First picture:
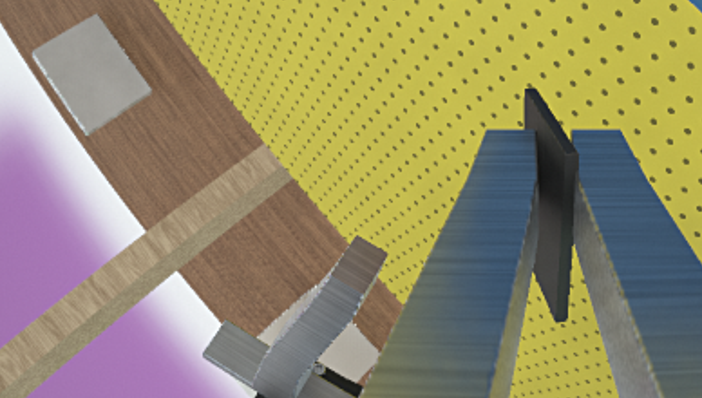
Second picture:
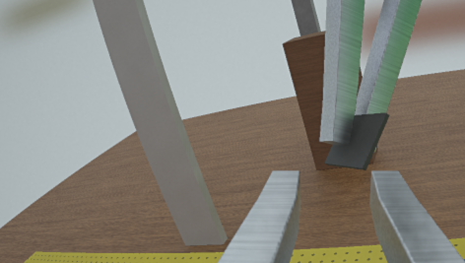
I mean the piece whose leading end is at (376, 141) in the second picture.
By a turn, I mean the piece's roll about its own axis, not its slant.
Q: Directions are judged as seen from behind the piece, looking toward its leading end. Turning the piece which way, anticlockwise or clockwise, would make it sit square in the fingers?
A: Clockwise
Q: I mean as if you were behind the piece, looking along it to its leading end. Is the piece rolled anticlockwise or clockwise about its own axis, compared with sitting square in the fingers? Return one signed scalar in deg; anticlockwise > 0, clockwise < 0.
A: 14
